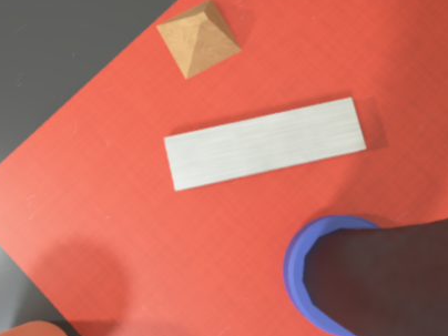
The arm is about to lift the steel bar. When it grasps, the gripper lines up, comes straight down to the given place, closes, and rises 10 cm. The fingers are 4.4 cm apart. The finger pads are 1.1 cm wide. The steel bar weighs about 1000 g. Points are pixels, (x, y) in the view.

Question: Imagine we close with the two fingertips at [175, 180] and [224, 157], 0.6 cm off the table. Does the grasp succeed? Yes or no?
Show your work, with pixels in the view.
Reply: Way in: a finger hits the steel bar at [223, 149].
Answer: No
